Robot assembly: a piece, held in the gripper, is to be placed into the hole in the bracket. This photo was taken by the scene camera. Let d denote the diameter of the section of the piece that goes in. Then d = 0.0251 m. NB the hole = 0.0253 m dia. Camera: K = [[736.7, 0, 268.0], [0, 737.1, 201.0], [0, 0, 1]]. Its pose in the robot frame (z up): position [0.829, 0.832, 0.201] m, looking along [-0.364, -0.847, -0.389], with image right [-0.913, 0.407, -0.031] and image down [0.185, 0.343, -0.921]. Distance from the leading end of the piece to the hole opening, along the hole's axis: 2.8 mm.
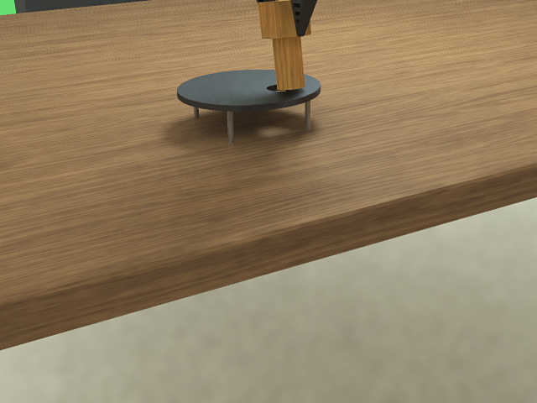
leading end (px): (291, 87)
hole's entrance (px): (280, 87)
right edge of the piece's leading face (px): (305, 86)
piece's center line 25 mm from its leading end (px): (288, 59)
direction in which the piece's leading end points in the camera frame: [0.10, 0.95, 0.29]
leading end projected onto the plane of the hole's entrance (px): (291, 90)
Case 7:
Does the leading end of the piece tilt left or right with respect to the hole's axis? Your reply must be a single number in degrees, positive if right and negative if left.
4
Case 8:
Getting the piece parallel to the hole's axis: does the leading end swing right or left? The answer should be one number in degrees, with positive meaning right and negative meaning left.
-4
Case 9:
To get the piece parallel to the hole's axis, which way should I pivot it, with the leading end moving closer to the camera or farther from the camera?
farther
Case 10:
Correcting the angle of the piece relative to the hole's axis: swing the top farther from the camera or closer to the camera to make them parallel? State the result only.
closer
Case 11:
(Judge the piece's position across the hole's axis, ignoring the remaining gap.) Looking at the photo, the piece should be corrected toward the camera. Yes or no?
No
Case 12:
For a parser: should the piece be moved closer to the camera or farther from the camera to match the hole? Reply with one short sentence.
It should be moved farther from the camera.
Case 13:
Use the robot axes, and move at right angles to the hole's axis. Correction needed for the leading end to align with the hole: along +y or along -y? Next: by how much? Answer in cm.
1.44 cm -y
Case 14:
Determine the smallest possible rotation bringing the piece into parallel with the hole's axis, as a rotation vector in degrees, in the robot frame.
[-7, -1, 0]
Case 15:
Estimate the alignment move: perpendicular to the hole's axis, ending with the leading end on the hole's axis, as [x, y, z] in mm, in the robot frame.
[3.9, -14.4, 0.0]
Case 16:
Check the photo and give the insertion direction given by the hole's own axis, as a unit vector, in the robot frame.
[0.00, 0.00, -1.00]
